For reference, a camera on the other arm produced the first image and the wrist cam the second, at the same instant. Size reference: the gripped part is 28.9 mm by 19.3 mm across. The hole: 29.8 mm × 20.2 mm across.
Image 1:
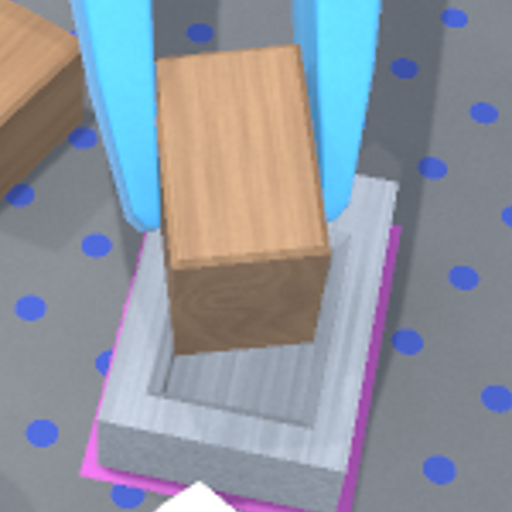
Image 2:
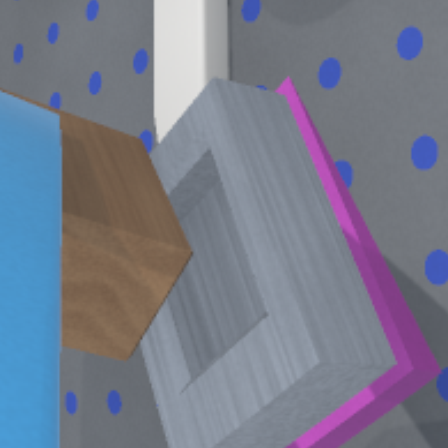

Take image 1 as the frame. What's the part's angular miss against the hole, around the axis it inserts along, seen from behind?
18 degrees counterclockwise
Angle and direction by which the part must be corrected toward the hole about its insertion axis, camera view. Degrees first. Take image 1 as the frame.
18° clockwise
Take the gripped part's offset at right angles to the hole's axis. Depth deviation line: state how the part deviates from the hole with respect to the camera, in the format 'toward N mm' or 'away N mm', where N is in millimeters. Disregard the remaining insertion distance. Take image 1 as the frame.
away 1.8 mm
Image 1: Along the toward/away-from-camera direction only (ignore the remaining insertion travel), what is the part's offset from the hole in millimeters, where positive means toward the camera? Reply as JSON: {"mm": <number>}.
{"mm": -1.8}
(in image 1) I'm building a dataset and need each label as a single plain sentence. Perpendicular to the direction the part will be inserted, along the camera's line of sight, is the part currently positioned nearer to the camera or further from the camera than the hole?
It is positioned further from the camera.
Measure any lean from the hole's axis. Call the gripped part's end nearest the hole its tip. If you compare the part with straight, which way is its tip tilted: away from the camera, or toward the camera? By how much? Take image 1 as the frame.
Away from the camera, 10 degrees
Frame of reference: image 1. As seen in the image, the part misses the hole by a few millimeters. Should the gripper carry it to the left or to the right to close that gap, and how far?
To the right, 3.8 mm
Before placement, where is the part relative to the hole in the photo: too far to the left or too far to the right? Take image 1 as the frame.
It's too far to the left.
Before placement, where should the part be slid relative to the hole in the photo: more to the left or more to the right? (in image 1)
It should be slid more to the right.
